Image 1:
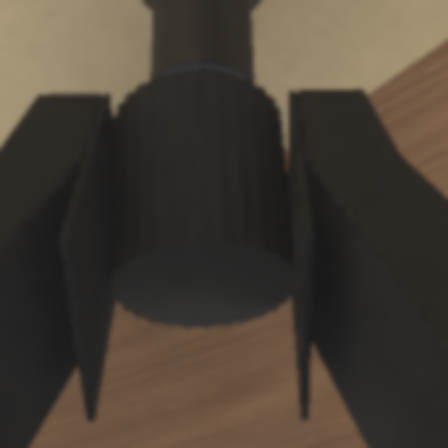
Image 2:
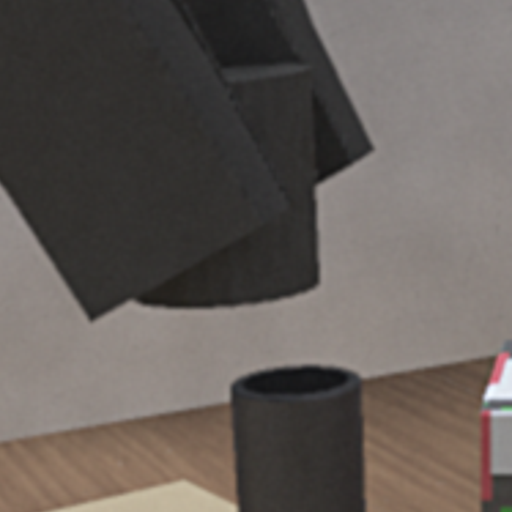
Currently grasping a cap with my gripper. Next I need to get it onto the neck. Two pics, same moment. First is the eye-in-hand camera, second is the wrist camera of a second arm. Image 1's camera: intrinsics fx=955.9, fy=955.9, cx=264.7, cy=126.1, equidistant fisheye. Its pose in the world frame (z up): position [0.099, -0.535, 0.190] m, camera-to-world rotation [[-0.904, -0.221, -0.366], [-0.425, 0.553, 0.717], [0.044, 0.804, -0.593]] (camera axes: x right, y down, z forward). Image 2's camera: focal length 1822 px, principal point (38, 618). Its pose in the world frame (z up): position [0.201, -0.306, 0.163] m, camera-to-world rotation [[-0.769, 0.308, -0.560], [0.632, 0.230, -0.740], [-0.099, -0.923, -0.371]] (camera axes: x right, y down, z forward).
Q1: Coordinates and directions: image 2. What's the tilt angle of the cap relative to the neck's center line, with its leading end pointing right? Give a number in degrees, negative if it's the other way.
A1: 0.2
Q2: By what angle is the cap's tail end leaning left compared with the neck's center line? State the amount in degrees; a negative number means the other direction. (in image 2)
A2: 0.2
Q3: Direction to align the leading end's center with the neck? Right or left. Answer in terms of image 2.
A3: right
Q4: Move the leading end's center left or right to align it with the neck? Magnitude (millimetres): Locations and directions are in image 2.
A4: right, 7 mm
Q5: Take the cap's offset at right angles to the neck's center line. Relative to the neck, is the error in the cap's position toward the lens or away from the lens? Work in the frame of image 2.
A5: Away from the lens
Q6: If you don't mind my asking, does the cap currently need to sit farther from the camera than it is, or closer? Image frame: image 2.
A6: closer
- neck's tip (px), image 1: (202, 96)
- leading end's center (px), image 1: (197, 124)
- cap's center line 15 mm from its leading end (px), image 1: (201, 230)
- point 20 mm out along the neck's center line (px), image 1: (203, 225)
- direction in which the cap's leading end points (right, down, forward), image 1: [-0.07, -0.80, 0.60]
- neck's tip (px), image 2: (295, 381)
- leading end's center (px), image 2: (224, 289)
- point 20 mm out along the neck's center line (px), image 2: (286, 196)
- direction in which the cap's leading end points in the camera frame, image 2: [0.10, 0.93, 0.34]
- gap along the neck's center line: 10 mm
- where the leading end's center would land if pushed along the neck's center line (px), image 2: (230, 380)
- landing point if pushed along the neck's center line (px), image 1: (197, 61)
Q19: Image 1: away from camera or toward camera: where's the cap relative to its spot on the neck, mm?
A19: toward camera, 7 mm
